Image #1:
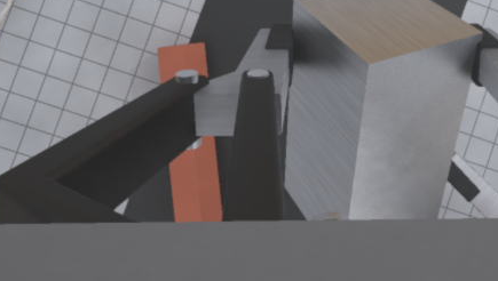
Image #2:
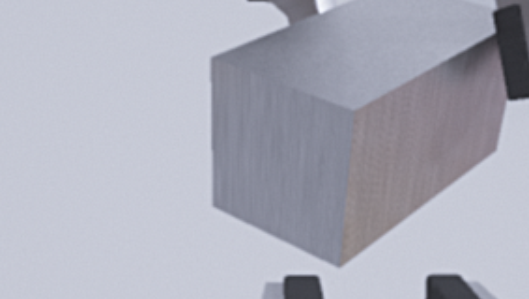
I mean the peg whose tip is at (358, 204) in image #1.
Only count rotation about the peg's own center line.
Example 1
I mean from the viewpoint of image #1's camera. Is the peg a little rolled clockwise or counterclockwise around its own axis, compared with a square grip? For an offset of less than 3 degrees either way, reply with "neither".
Counterclockwise
